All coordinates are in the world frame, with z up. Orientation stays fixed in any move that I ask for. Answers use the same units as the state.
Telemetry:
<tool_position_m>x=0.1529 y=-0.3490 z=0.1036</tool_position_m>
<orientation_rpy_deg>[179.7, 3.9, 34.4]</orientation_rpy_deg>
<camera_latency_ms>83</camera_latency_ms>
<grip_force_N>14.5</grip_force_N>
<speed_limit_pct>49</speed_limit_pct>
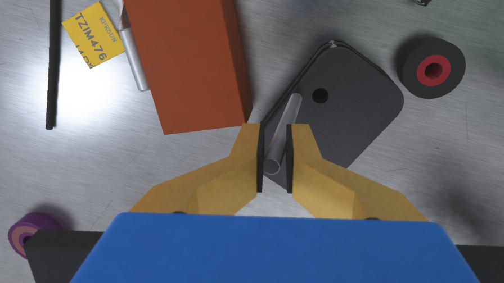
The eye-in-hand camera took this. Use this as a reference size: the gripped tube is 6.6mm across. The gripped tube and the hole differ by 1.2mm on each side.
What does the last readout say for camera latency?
83 ms
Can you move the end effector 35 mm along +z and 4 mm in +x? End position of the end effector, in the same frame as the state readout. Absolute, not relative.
x=0.1569 y=-0.3490 z=0.1386
